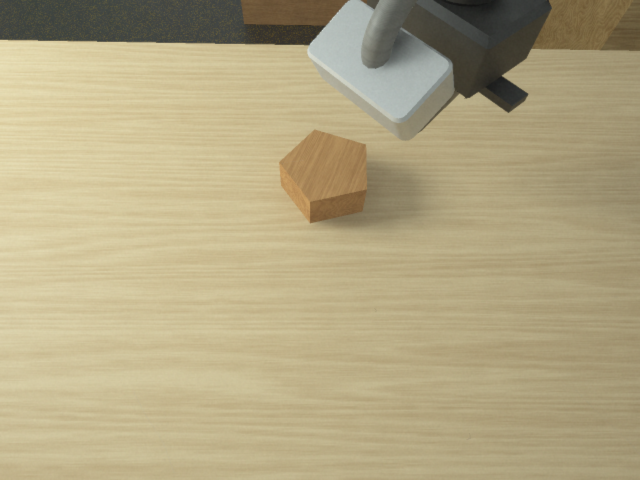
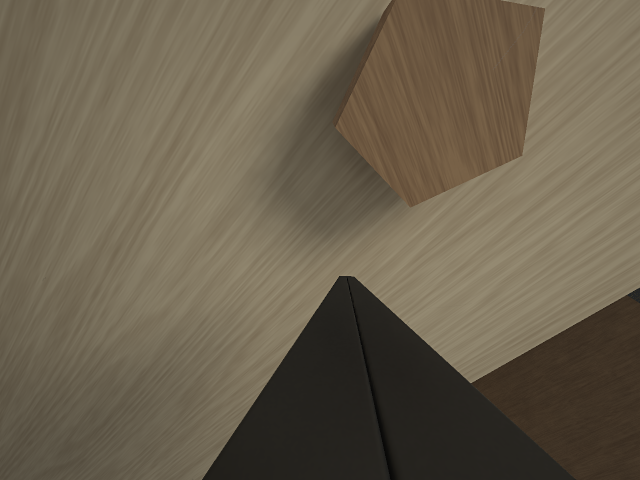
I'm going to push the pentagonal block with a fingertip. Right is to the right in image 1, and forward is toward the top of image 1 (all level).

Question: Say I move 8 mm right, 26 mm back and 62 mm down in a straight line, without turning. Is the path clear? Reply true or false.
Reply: false
